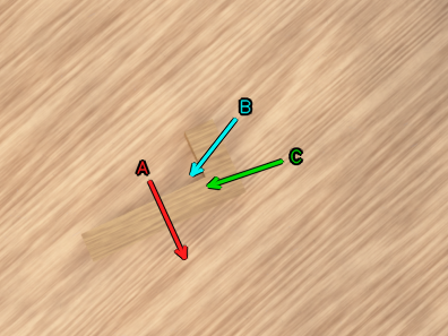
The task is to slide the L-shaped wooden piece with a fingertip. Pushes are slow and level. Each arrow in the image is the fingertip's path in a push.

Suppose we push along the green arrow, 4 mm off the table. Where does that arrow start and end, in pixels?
From (281, 161) to (209, 185)

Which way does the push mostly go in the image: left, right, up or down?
left

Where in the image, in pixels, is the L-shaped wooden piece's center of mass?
(174, 198)

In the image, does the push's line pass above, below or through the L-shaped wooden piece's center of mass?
Through it

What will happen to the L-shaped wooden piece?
It slides along with almost no turn.
